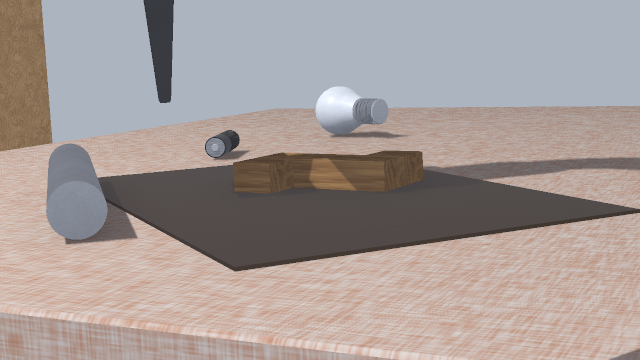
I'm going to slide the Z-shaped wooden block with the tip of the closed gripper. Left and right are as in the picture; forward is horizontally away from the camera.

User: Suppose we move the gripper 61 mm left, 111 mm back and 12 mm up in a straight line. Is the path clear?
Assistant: Yes
